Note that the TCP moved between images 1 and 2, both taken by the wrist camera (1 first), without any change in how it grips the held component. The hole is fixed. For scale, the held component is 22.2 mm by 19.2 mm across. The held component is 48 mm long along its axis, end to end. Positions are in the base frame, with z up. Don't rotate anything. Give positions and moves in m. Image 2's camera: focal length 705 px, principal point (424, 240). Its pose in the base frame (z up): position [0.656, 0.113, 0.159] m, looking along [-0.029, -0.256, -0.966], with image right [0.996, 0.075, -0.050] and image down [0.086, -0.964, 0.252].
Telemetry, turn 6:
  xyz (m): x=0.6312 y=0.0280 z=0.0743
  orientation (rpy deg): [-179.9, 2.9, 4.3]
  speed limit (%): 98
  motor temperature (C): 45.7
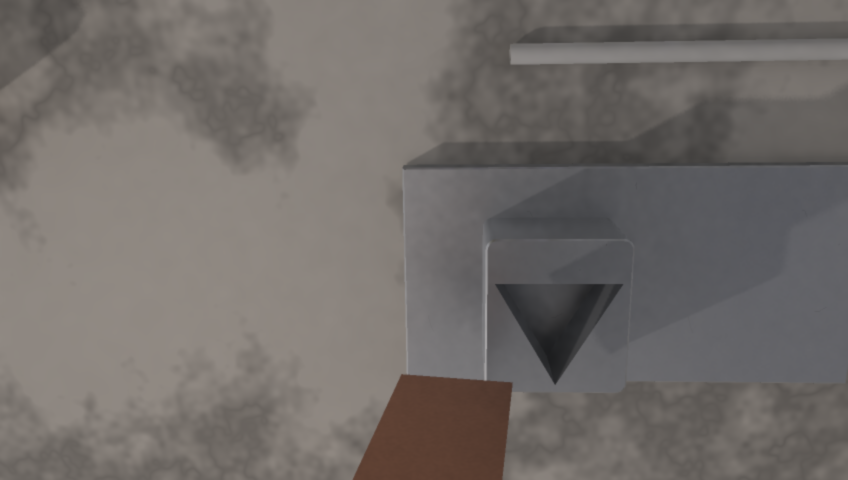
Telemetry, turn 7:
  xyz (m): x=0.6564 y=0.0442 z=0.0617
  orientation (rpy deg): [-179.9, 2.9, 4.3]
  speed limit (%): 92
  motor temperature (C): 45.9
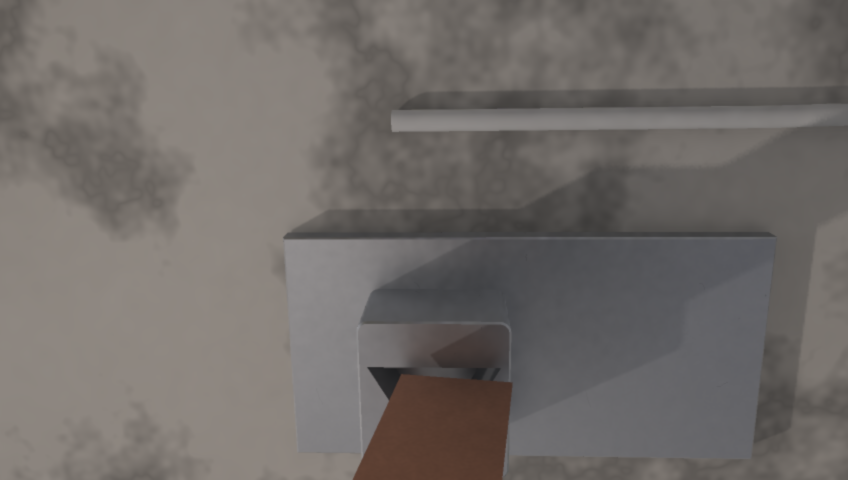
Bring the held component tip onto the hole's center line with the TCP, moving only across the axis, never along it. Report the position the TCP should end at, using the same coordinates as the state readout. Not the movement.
x=0.6520 y=0.0426 z=0.0617
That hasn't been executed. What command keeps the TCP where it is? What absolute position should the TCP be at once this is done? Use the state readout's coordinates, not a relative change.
x=0.6564 y=0.0442 z=0.0617
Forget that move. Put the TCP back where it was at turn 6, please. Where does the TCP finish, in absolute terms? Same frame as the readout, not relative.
x=0.6312 y=0.0280 z=0.0743
